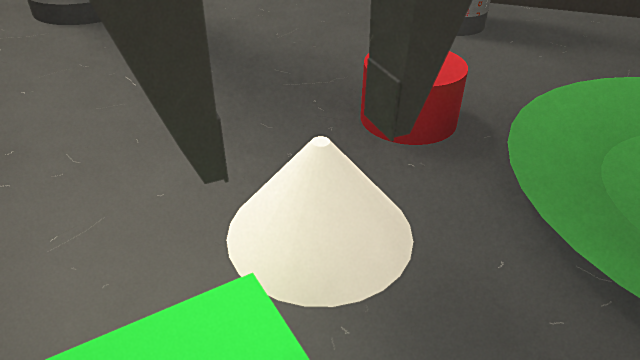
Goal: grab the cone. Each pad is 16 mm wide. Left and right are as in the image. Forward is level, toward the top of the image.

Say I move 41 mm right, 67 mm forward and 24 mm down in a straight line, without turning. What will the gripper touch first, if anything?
Nothing
